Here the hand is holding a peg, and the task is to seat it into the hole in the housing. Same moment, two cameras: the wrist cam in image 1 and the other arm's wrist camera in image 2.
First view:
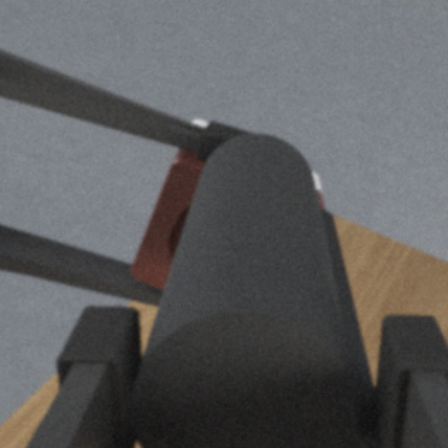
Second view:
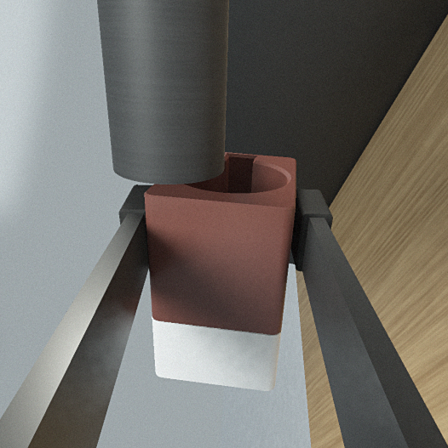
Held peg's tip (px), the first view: (257, 193)
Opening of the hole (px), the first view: (229, 252)
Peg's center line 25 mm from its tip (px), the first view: (256, 218)
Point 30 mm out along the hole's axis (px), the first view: (224, 289)
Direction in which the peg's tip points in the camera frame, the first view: [-0.04, -0.47, 0.88]
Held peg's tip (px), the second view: (170, 166)
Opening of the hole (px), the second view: (232, 173)
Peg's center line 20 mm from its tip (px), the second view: (168, 101)
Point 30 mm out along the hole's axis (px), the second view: (236, 70)
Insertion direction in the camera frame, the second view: [-0.06, 0.90, 0.42]
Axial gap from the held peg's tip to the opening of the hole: 0.1 mm
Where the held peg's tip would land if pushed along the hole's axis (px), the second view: (170, 167)
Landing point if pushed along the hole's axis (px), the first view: (257, 193)
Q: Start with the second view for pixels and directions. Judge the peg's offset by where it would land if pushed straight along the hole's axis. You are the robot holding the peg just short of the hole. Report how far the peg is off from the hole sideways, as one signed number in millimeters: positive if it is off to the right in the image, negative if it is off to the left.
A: -19.5 mm
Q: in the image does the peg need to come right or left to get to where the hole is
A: right
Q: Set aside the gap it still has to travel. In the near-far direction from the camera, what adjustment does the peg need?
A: Move it nearer the camera.
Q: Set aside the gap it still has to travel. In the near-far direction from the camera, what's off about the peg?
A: It's too far from the camera.
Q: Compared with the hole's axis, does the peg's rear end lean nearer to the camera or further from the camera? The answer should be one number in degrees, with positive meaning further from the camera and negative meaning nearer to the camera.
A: 0
